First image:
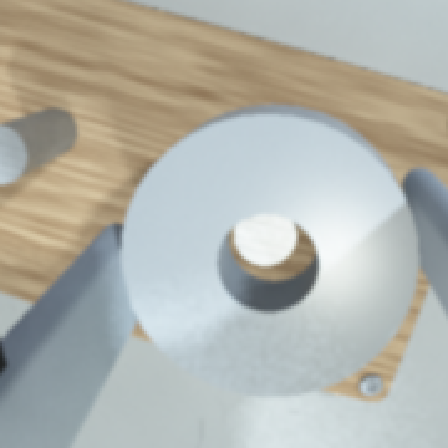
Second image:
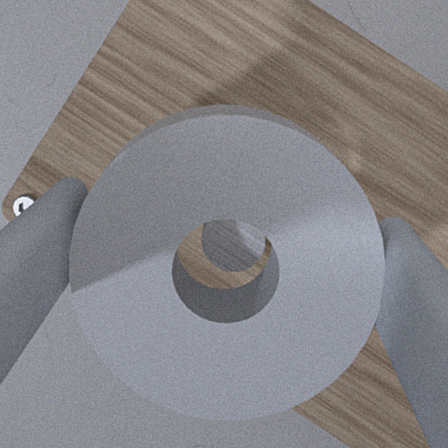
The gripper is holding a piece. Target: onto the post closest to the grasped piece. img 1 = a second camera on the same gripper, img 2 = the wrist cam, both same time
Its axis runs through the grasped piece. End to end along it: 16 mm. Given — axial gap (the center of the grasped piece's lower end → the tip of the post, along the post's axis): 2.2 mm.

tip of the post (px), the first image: (265, 236)
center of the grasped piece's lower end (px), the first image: (273, 237)
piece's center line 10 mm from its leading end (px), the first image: (270, 253)
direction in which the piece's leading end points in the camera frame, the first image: [0.12, -0.13, 0.98]
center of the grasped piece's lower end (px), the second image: (223, 243)
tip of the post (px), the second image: (233, 240)
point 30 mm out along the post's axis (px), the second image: (231, 298)
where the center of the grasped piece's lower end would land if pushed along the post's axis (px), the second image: (223, 239)
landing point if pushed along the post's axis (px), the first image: (274, 234)

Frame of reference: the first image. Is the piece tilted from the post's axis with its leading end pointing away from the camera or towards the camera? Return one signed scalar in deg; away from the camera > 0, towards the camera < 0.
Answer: -0.8

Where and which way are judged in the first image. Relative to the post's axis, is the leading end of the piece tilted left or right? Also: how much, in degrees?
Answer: 2.2° right

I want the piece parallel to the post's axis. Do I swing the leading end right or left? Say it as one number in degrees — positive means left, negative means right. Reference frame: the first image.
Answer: 2.2

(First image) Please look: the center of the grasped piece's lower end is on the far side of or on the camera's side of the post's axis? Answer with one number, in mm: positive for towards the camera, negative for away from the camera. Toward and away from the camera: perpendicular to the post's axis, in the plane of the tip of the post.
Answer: 0
